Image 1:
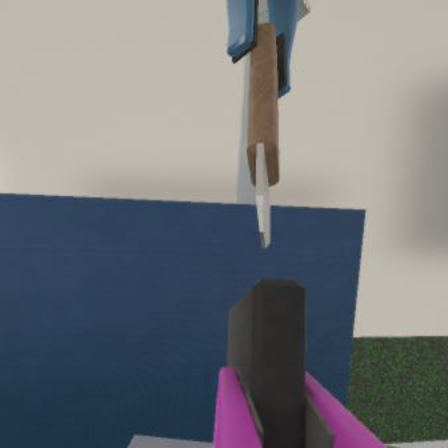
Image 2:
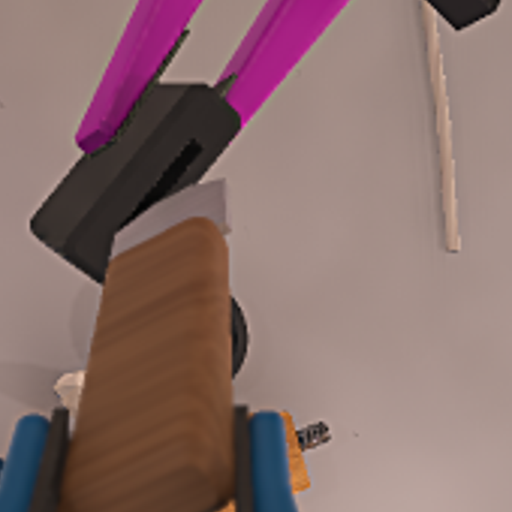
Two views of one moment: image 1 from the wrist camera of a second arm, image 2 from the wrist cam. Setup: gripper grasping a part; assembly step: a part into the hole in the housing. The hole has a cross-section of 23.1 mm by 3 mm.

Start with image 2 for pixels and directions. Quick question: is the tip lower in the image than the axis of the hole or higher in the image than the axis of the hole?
Lower
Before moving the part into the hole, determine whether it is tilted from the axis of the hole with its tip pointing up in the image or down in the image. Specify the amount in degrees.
18° up
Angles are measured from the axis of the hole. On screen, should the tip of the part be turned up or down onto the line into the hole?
down
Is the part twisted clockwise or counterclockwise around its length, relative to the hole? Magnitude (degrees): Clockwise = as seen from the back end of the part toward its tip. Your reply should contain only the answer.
19° clockwise
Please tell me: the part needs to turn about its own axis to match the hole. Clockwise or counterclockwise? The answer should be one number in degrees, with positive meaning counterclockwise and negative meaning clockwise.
+19
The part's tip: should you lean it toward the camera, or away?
toward
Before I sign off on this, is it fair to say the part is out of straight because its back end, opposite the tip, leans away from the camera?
No
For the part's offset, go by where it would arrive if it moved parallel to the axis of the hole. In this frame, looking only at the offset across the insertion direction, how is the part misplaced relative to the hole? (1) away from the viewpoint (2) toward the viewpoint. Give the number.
2
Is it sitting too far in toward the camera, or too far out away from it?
Too far in toward the camera
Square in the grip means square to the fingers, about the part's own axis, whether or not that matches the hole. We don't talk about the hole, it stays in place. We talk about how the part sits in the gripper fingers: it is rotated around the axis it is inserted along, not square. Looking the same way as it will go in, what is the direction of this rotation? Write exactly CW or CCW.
CCW
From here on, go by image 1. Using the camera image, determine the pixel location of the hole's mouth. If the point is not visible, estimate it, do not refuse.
[257, 295]
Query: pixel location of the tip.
[262, 240]
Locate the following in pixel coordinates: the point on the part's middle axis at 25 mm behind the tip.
[263, 182]
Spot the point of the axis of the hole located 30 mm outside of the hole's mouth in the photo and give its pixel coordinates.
[259, 200]
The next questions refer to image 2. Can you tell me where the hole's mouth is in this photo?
[162, 187]
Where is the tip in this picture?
[173, 197]
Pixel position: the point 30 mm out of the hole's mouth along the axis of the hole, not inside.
[205, 201]
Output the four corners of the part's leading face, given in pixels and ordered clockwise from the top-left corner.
[153, 204], [190, 185], [193, 190], [156, 209]
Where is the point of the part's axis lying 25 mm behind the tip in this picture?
[169, 244]
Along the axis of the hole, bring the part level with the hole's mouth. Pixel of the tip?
[149, 189]
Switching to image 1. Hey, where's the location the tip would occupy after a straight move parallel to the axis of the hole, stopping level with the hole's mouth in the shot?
[261, 297]
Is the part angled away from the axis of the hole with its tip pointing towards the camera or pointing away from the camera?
Towards
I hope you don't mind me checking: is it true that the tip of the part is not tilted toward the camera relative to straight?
No
